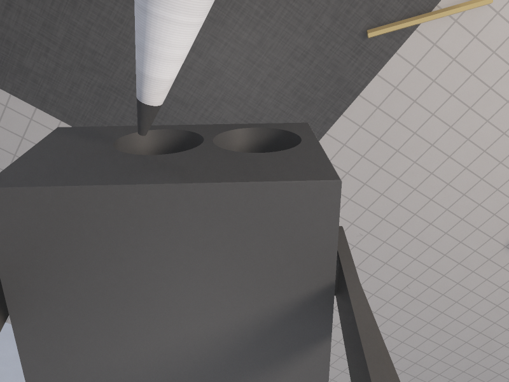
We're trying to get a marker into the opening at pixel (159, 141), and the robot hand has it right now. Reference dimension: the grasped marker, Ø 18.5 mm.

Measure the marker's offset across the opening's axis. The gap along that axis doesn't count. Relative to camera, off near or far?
Near
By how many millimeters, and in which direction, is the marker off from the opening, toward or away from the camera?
7.8 mm toward the camera
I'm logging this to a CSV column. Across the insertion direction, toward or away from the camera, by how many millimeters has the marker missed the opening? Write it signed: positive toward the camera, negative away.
7.8
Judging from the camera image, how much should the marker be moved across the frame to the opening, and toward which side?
3.7 mm toward the right
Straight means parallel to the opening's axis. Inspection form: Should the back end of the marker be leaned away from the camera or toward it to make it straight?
The back end should be leaned 15° away from the camera.
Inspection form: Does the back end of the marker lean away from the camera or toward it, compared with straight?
The back end leans 15° toward the camera.
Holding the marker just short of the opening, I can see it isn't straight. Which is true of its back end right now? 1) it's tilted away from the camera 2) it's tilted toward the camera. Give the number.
2
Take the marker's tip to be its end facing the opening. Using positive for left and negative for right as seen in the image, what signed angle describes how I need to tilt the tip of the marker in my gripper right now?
-16°
